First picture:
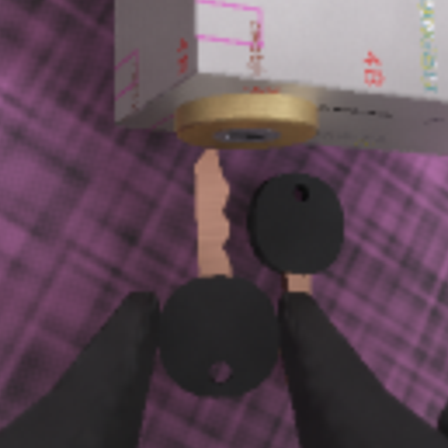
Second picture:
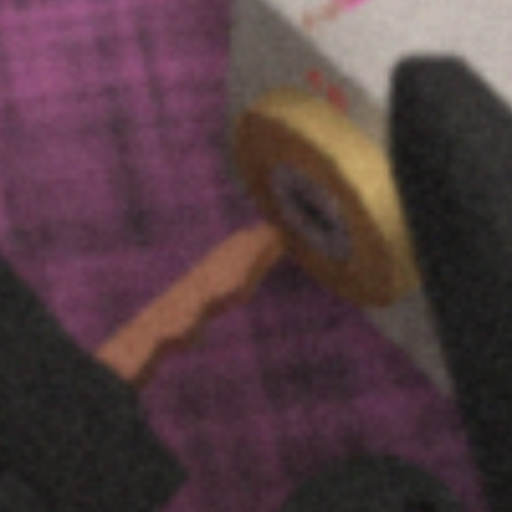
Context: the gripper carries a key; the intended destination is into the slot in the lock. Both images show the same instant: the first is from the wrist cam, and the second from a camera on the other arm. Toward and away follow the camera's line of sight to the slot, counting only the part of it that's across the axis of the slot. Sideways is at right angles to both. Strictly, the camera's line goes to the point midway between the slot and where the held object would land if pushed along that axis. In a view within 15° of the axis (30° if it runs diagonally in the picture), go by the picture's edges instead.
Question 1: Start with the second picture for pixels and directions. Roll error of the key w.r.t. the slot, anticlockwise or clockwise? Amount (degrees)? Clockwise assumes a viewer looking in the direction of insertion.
Hard to tell from this view: probably between 3° anticlockwise and 34° anticlockwise. A closer look or another angle would help.
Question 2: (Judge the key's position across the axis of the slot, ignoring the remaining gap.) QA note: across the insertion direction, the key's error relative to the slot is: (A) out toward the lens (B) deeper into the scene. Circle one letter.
B
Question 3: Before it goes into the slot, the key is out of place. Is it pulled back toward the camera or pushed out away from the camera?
Pushed out
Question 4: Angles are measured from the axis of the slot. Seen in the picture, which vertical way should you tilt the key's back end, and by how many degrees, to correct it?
Up, 4°
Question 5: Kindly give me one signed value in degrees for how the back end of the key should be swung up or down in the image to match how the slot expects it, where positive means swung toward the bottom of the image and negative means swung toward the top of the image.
-4°
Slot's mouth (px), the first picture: (246, 135)
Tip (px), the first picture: (211, 150)
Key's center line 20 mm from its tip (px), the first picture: (215, 257)
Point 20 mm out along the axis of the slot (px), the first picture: (248, 246)
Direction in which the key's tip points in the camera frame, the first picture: [-0.04, -1.00, 0.08]
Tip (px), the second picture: (276, 237)
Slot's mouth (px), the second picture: (311, 212)
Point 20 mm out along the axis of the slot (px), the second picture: (164, 324)
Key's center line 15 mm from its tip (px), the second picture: (174, 326)
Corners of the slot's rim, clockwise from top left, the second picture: (290, 183), (335, 226), (332, 241), (289, 198)
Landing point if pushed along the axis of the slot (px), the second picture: (285, 230)
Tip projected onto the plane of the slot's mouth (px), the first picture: (211, 143)
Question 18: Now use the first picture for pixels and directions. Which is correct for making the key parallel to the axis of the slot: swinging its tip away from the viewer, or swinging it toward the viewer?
Away
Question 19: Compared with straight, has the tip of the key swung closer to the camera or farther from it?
closer
